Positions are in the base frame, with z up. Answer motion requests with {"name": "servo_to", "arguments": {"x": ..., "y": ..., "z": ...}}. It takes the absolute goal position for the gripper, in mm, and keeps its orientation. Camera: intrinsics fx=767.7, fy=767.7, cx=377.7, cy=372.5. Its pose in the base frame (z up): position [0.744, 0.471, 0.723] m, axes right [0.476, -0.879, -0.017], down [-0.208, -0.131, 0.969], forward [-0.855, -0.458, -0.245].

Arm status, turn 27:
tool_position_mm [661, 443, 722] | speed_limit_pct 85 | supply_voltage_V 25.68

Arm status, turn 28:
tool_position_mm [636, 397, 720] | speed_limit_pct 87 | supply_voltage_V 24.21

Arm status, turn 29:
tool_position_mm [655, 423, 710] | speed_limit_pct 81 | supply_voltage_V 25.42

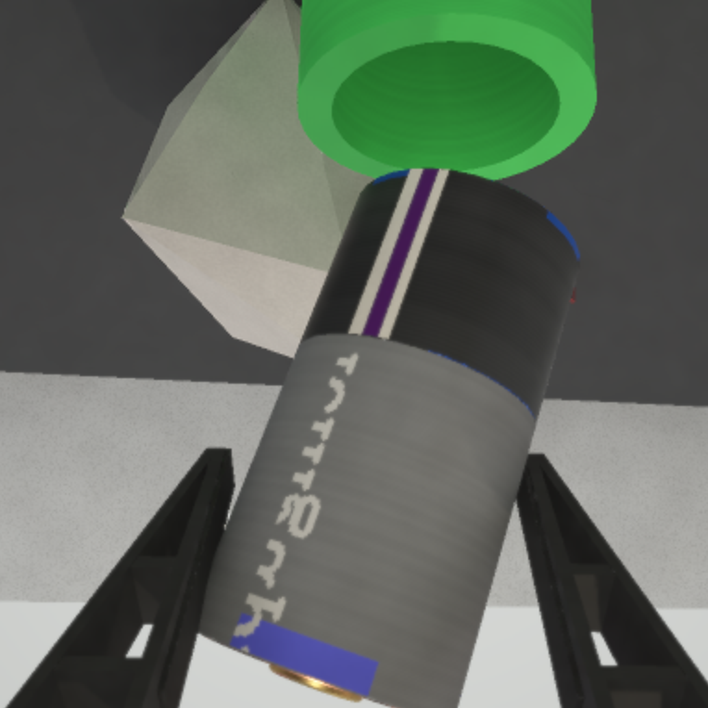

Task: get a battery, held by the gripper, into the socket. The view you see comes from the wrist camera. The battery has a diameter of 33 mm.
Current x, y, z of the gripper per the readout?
[655, 423, 710]
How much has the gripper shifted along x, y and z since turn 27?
[-6, -20, -12]
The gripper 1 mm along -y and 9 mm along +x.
{"name": "servo_to", "arguments": {"x": 664, "y": 422, "z": 710}}
